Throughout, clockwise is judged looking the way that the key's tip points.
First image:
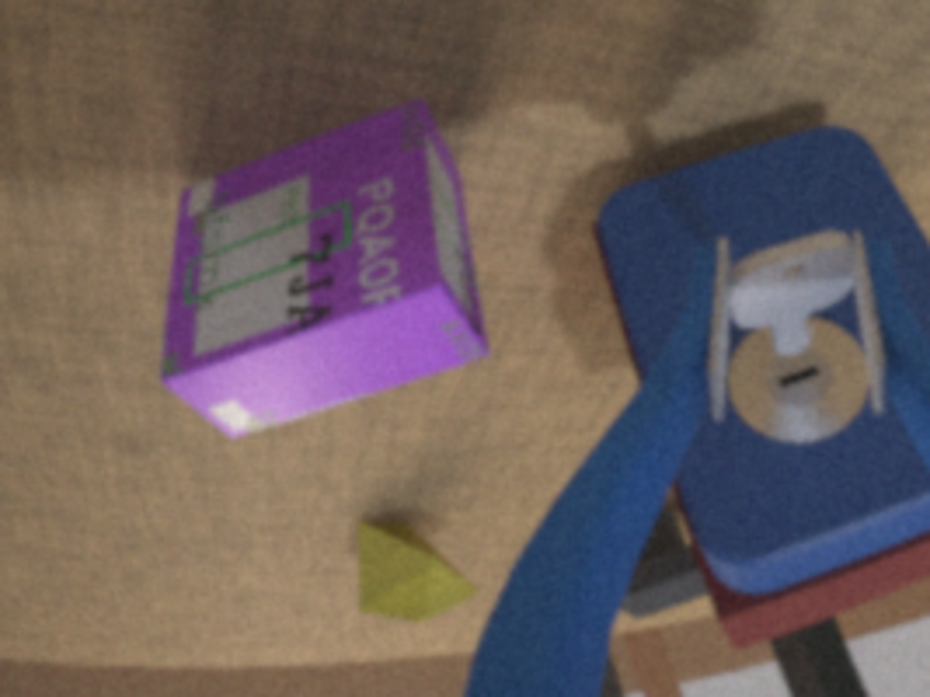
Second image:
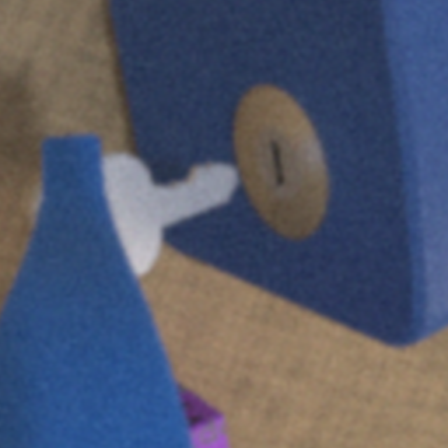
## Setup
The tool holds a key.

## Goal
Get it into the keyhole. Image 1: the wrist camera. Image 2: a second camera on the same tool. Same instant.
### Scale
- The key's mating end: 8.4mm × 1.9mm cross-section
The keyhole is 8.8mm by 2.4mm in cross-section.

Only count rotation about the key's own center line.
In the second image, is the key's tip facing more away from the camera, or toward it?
away

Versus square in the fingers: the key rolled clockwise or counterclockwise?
counterclockwise
